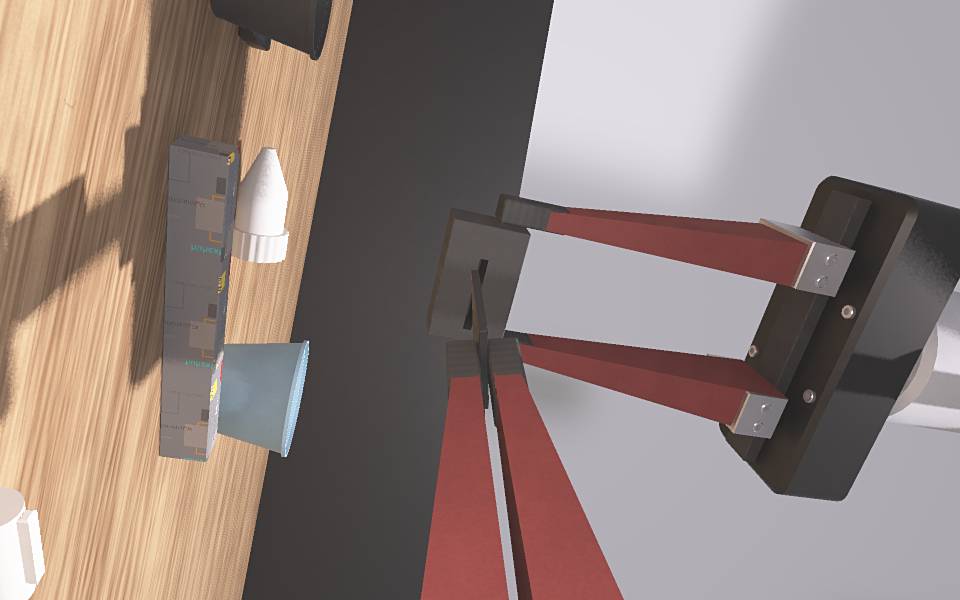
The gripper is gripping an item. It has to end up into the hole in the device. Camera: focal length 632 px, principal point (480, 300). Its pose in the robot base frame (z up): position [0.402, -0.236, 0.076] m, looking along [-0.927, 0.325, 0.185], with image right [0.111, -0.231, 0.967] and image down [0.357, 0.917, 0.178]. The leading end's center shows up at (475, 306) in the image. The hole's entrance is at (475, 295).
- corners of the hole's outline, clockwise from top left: (480, 258), (488, 260), (470, 330), (462, 328)
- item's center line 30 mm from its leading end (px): (483, 367)
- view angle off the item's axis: 31 deg
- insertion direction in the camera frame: [-0.10, -0.35, 0.93]
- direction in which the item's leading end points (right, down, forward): [-0.07, -0.50, 0.86]
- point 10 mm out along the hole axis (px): (478, 306)
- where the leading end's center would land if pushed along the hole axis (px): (469, 282)
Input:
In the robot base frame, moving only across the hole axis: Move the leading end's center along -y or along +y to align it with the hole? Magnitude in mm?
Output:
+y, 4.0 mm
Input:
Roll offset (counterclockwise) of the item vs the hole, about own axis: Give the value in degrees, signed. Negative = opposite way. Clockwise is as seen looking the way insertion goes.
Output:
15
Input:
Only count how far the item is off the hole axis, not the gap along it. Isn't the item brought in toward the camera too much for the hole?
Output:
Yes
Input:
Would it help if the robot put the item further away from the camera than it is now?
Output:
Yes
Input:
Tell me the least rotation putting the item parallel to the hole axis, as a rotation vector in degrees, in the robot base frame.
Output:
[0, 1, -9]
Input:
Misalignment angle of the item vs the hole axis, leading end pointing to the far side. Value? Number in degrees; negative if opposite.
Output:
-9
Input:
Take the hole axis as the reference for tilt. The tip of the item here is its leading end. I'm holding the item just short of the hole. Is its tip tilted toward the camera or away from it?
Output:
Toward the camera.
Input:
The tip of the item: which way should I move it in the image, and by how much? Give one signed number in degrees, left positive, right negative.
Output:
3°
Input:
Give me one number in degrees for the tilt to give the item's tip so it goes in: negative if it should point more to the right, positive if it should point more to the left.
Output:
+3°
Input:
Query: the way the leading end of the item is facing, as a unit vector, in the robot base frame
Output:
[-0.99, -0.16, 0.00]
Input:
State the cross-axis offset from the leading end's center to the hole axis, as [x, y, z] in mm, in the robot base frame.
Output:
[0.0, 4.0, 2.8]
